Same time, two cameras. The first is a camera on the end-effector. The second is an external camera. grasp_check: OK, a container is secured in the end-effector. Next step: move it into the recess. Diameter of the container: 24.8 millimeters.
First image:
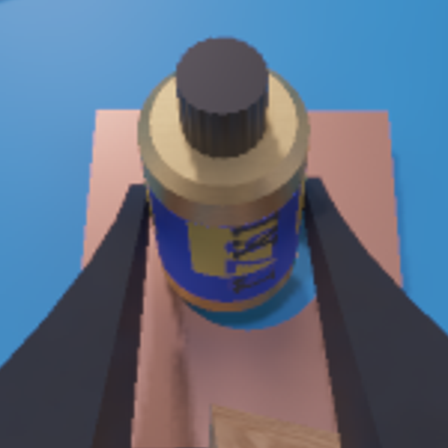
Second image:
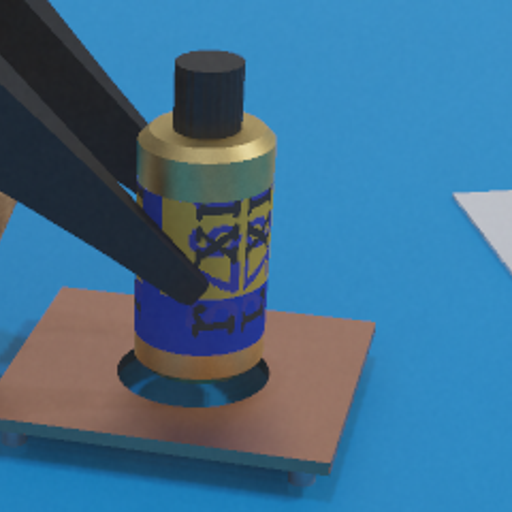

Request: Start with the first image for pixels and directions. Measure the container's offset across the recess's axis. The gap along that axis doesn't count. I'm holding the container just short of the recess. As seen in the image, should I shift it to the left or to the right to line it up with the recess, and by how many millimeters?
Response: To the right, 3.6 mm

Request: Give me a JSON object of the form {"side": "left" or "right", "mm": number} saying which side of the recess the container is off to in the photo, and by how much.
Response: {"side": "left", "mm": 3.6}
